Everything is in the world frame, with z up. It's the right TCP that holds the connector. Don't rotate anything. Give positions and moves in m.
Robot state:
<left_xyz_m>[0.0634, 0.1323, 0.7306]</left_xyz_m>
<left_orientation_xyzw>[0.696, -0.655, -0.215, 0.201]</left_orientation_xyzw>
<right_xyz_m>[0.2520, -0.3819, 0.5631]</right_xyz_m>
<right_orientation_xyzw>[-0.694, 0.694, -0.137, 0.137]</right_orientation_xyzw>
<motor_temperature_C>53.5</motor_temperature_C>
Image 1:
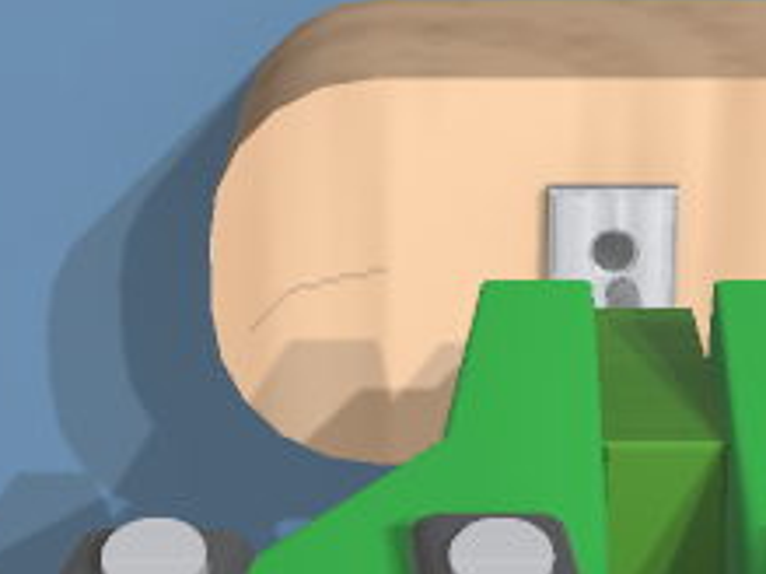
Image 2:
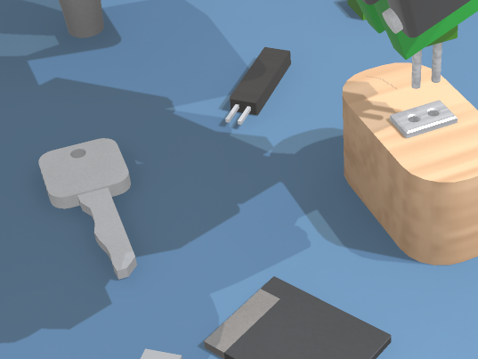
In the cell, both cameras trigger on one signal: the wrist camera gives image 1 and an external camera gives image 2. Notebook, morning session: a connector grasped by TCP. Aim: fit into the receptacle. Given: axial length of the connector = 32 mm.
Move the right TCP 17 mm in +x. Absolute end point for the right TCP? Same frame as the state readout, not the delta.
[0.2690, -0.3819, 0.5631]
